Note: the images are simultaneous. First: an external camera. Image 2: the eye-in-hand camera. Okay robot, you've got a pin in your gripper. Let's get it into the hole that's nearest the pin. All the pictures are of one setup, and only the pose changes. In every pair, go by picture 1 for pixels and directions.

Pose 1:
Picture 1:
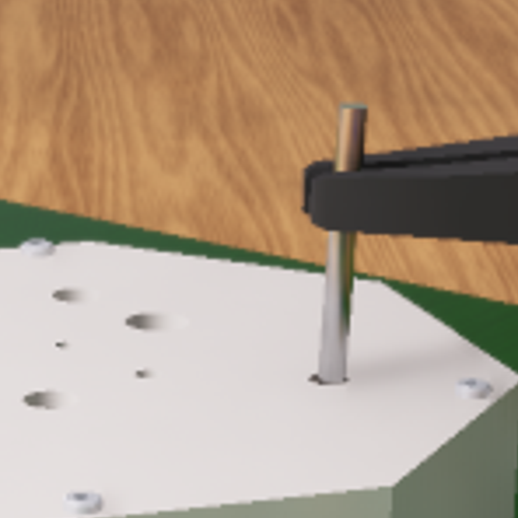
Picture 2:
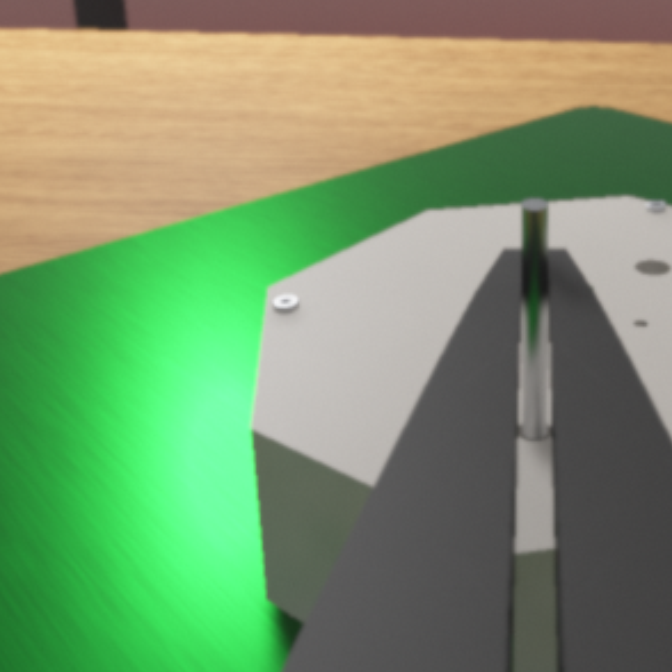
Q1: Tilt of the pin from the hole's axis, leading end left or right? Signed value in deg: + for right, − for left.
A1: -2
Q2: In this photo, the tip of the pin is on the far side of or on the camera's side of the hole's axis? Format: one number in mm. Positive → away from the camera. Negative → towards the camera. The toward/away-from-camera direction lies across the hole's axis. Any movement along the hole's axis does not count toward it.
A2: +0.2
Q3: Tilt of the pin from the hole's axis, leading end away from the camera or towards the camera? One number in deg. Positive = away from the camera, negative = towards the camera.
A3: 0
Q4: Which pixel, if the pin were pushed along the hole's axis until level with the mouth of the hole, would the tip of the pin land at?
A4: [331, 378]
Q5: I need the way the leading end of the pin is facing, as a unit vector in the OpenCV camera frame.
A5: [-0.04, 0.90, 0.43]

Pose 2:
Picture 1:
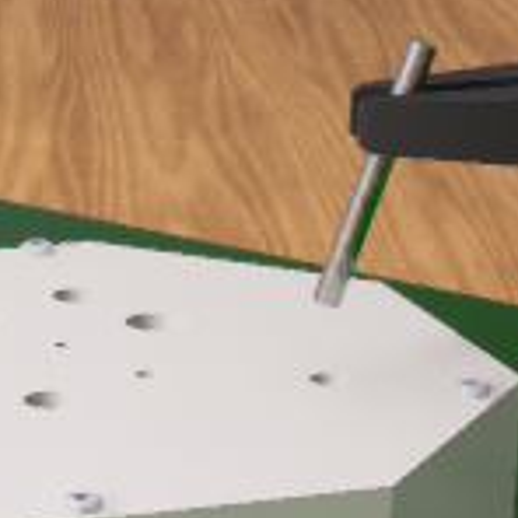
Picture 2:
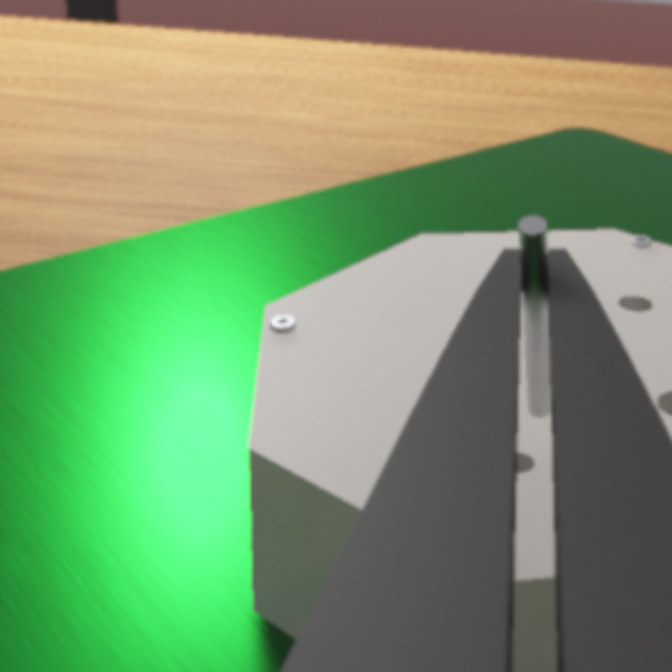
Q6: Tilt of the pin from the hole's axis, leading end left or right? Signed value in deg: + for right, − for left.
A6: -18
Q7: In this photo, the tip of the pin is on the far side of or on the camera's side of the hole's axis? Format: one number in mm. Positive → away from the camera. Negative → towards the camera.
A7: +3.3
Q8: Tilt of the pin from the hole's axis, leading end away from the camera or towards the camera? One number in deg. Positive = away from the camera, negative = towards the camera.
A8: +1
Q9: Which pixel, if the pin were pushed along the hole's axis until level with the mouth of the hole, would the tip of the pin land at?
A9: [323, 372]
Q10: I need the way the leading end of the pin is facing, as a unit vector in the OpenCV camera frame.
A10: [-0.31, 0.84, 0.45]

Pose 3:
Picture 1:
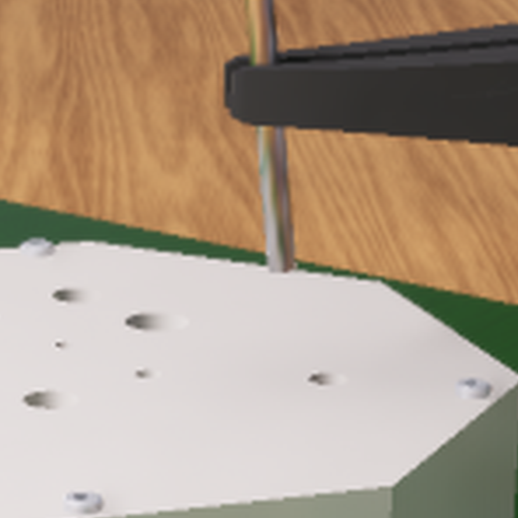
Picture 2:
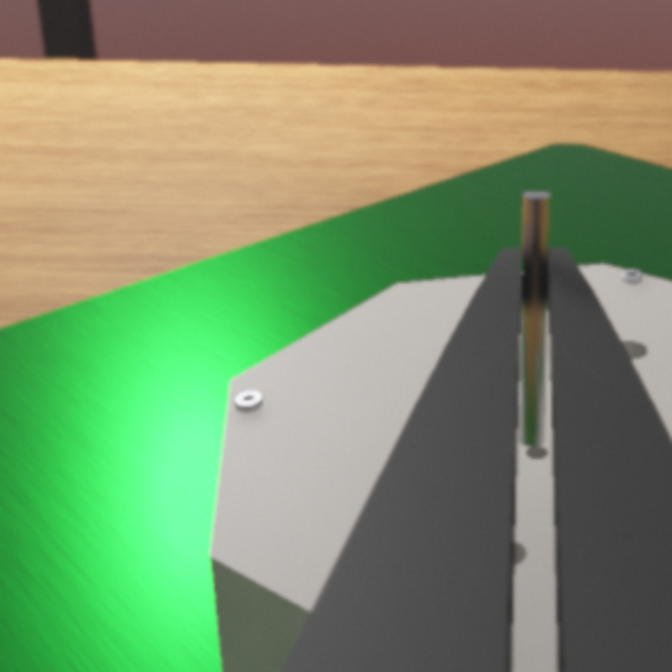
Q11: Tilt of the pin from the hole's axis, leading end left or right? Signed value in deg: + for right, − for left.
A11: +7
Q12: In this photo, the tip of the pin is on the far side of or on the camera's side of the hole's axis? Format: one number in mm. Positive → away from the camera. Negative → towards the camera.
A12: +2.6
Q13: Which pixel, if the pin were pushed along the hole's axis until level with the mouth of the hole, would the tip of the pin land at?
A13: [278, 372]
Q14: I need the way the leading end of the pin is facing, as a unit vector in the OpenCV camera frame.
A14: [0.11, 0.90, 0.42]

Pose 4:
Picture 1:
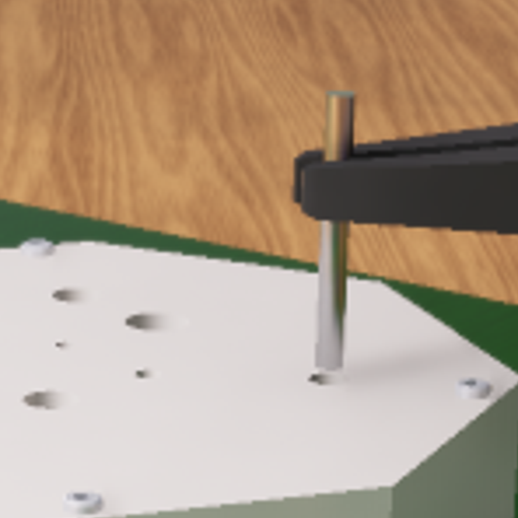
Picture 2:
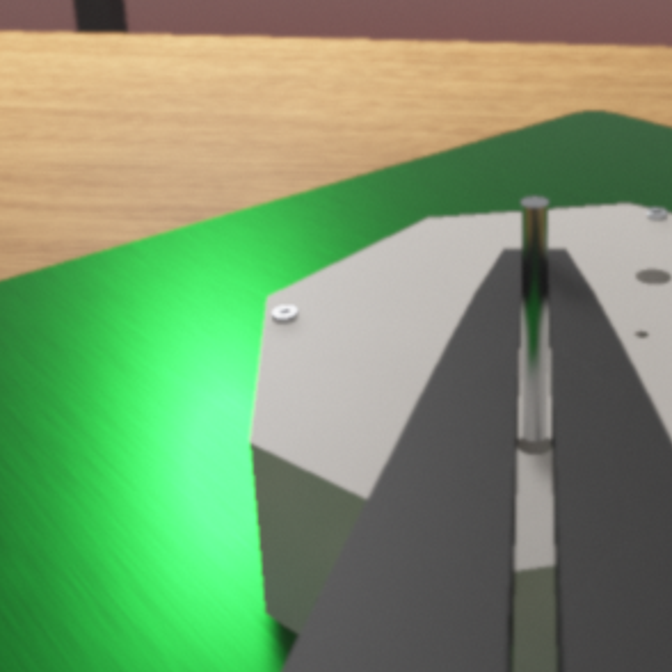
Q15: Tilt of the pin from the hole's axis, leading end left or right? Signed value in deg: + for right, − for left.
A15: 0
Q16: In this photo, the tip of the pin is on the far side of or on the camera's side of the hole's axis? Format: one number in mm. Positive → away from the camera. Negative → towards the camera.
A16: 0.0
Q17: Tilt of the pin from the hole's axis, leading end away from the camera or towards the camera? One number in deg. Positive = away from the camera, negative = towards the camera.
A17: 0
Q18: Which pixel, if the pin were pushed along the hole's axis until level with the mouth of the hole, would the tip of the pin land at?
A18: [328, 379]
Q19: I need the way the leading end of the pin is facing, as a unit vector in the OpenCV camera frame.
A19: [0.00, 0.90, 0.43]

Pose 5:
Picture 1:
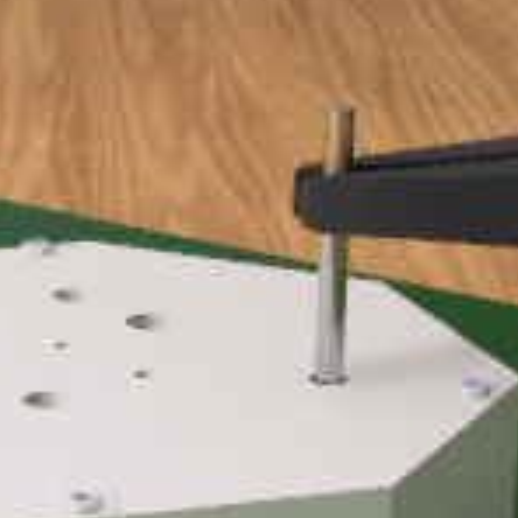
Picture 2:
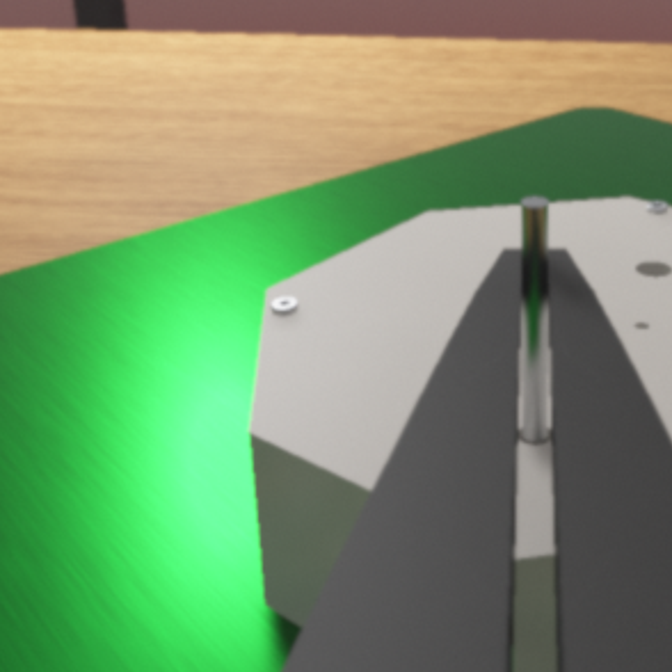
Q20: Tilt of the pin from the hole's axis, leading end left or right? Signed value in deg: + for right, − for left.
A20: 0
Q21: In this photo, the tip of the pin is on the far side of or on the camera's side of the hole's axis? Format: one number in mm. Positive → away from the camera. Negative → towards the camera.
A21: 0.0
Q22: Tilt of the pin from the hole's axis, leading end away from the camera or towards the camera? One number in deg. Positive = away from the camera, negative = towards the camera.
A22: 0
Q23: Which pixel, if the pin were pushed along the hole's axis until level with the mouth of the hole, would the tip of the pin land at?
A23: [328, 379]
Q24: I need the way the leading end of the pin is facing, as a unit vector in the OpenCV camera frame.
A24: [0.00, 0.90, 0.43]

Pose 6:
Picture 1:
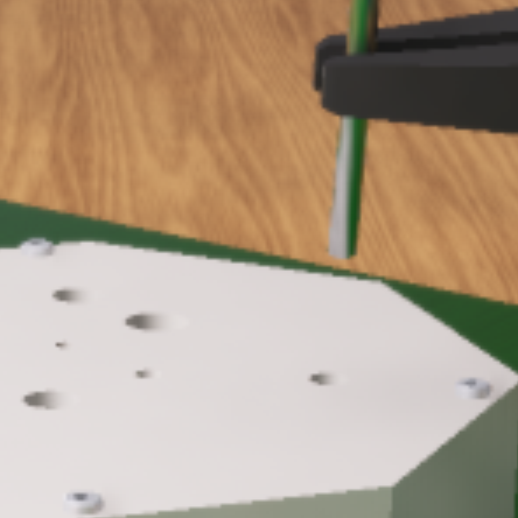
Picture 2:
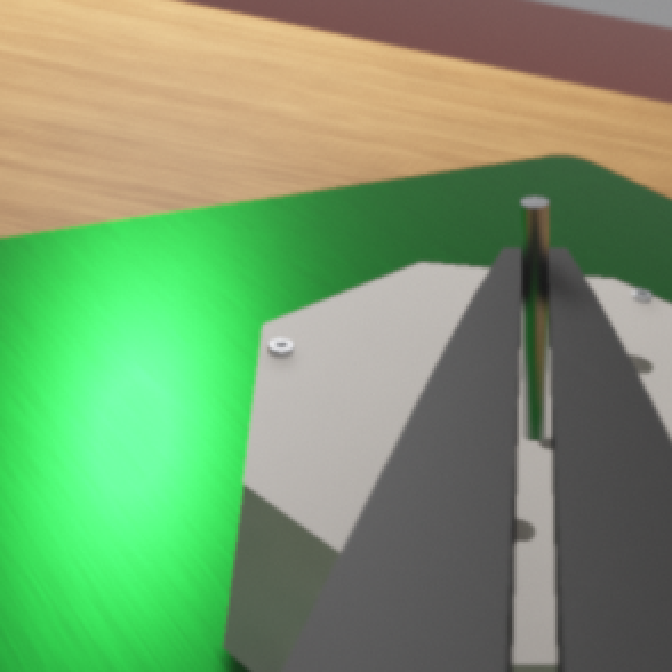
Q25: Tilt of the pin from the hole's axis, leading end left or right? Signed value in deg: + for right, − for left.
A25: -2
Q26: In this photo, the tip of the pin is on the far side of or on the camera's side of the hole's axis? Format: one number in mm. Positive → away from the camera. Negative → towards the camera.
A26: -0.7
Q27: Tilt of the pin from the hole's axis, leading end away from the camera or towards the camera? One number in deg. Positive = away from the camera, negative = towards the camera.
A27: +10
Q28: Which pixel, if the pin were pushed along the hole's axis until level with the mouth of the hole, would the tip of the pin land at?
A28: [336, 380]
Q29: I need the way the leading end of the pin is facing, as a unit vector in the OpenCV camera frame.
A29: [-0.03, 0.81, 0.59]
